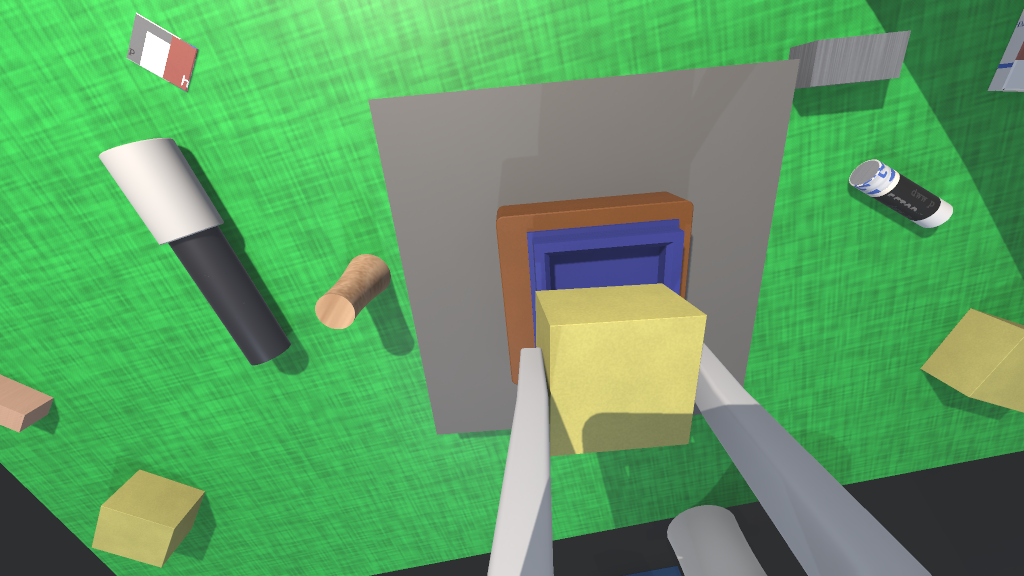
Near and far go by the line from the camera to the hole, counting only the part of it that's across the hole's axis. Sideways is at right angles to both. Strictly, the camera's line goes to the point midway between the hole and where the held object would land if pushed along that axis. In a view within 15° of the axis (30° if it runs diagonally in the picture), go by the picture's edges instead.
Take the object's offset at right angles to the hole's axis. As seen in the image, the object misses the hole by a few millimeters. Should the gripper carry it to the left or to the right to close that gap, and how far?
To the right, 10.2 mm
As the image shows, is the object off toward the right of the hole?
No
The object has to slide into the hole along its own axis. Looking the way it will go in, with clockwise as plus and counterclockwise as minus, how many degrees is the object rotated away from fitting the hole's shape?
+3°
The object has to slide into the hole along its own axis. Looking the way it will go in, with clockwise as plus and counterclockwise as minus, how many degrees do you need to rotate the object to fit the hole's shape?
-3°
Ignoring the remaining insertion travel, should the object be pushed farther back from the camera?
No.
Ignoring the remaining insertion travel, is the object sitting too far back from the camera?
Yes.
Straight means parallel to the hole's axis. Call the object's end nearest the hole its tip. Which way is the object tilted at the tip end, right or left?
Left
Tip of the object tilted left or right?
Left
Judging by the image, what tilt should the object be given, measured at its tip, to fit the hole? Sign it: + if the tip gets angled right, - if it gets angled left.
5°
